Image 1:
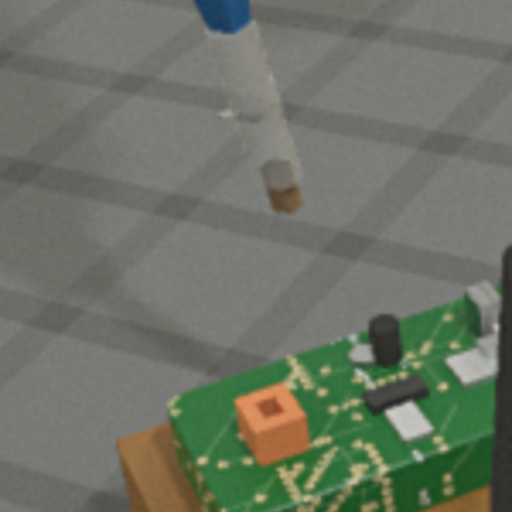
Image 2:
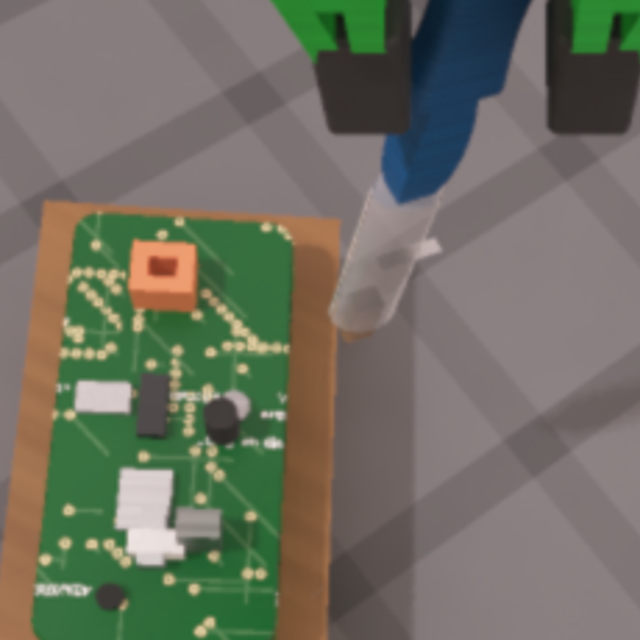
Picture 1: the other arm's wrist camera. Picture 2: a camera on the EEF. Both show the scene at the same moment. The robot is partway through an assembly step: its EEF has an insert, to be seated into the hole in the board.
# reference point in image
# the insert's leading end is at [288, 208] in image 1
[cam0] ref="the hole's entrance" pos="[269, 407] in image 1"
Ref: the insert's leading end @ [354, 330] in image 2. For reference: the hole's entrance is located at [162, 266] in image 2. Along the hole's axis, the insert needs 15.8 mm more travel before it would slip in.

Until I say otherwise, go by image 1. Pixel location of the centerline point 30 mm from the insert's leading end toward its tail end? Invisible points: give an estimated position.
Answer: [239, 54]
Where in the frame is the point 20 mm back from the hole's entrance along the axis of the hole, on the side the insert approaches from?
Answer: [253, 307]
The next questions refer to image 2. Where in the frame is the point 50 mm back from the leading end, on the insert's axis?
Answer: [440, 104]
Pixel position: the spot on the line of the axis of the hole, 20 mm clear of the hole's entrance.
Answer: [149, 201]
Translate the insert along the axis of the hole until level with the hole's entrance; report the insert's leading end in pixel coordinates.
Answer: [350, 373]
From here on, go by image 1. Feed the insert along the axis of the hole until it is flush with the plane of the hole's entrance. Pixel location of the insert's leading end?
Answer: [299, 283]
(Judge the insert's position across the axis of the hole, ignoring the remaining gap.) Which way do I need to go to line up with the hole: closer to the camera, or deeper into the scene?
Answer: Closer to the camera.
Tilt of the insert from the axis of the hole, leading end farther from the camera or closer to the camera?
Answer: closer
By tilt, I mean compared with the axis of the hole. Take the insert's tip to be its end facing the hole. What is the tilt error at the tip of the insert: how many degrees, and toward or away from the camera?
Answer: 7° toward the camera
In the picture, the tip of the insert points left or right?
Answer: right
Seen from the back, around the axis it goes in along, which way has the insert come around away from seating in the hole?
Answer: Counterclockwise
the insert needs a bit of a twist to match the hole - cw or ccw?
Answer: cw
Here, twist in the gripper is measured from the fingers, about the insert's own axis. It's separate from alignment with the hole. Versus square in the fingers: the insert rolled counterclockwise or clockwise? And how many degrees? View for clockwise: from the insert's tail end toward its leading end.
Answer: counterclockwise, 30°
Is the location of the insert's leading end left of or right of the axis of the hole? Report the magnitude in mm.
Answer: right, 8.2 mm
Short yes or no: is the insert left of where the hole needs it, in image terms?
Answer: No
